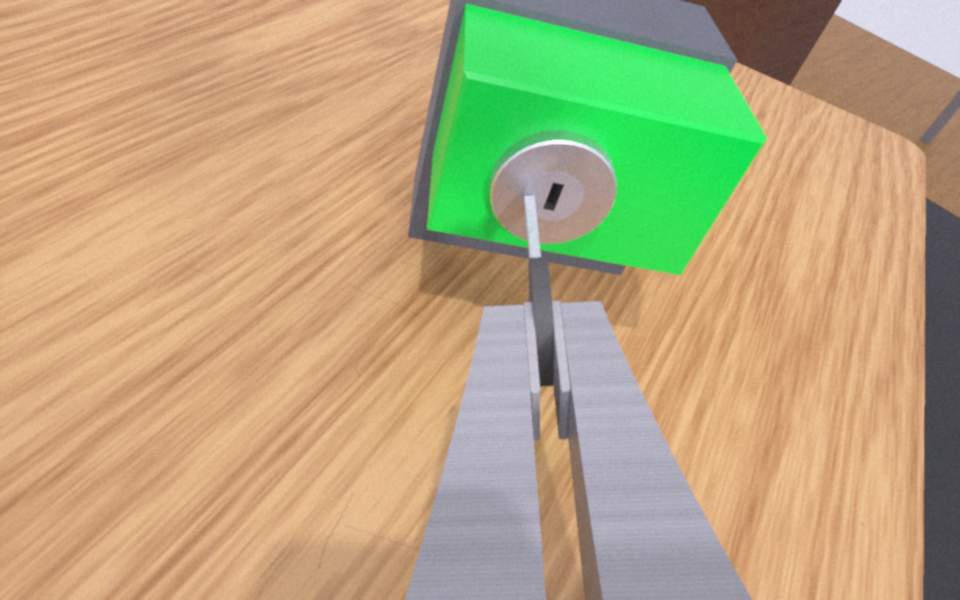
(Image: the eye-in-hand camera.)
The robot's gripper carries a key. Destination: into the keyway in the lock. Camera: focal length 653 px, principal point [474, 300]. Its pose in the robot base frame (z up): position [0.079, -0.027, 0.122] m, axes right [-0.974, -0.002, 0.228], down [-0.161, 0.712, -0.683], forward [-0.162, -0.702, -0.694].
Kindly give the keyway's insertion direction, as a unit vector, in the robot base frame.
[0.00, -1.00, 0.00]

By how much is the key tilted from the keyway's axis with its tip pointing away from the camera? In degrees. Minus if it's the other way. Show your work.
If it were straight, the key would be seen about 37° from end-on
It's seen about 37° from end-on
Its rear end leans 37 - 37 = 0°
So: 0

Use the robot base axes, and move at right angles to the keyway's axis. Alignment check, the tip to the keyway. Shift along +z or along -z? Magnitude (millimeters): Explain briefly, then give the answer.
Move right ≈ 5.0 mm, along [-0.92, 0.00, 0.39]
Move farther from the camera ≈ 0.3 mm, along [-0.39, 0.00, -0.92]
z: 5.0 × 0.39 + 0.3 × -0.92 = 1.7 mm
So: 1.7 mm +z

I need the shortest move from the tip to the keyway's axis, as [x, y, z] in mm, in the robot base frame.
[-4.7, 0.0, 1.7]

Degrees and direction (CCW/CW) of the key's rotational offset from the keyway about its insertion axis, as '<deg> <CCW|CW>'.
17 CCW

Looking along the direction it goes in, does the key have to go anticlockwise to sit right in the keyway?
No
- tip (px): [529, 199]
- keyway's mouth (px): [553, 196]

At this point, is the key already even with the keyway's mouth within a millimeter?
yes
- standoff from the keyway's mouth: 0.1 mm
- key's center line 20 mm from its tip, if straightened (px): [535, 265]
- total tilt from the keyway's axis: 0 deg
